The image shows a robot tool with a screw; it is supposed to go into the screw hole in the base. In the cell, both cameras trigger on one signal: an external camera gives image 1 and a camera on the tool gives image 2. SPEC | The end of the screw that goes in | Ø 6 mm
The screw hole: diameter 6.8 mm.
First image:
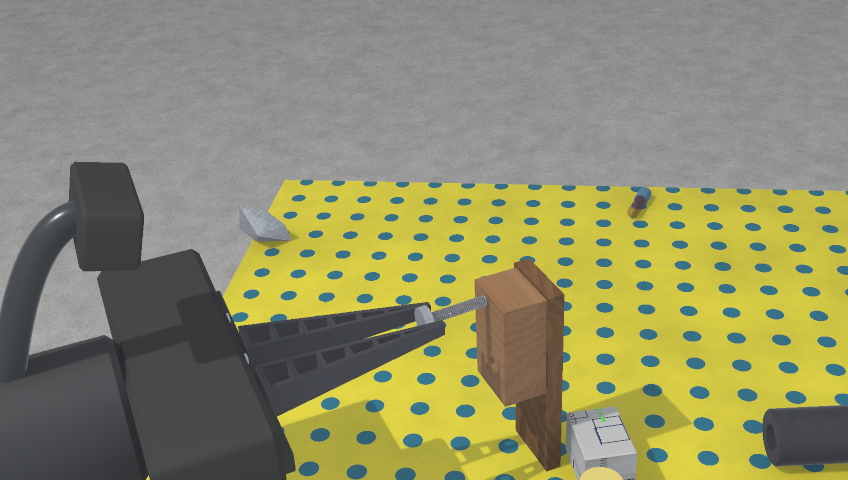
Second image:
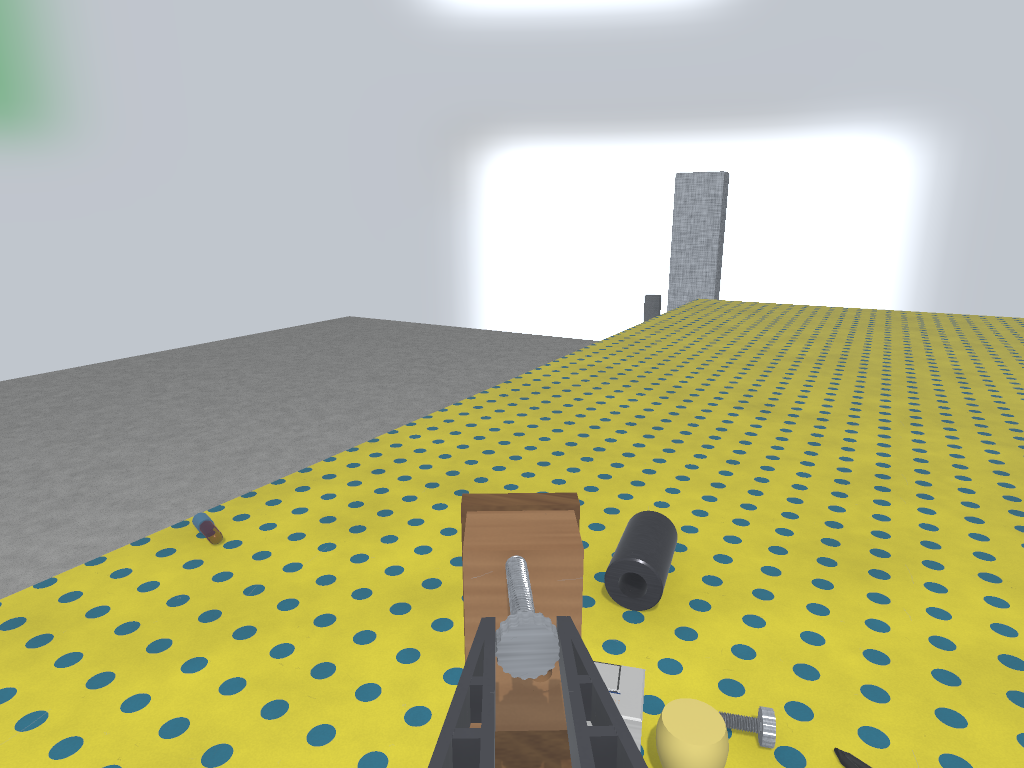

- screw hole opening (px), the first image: [492, 362]
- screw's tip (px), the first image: [484, 300]
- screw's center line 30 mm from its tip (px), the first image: [431, 318]
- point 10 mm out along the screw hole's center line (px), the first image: [475, 368]
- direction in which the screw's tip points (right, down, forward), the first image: [0.90, -0.27, 0.34]
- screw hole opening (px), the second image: [540, 672]
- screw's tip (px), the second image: [516, 564]
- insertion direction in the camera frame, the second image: [-0.02, -0.27, 0.96]
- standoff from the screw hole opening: 0.3 mm
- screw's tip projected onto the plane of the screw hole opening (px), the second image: [516, 564]
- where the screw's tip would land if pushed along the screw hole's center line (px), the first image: [485, 300]
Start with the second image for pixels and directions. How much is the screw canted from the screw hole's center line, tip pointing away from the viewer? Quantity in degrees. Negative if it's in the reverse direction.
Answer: 0
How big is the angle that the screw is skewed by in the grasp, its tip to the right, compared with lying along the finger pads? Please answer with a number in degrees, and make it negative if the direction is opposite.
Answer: -3
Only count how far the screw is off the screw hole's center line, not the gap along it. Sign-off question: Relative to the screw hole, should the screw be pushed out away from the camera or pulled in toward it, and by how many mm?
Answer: Out away from the camera, 35.5 mm
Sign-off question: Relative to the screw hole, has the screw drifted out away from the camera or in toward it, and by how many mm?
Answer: In toward the camera, 35.5 mm
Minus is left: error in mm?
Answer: -4.6 mm
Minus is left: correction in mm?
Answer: 4.6 mm
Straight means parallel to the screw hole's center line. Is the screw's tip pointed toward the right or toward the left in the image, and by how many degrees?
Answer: Toward the left, 3°
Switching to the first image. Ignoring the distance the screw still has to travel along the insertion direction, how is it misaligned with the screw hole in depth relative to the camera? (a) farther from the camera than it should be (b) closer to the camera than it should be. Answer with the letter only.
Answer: b
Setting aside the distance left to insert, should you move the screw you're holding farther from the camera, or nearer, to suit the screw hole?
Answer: Farther
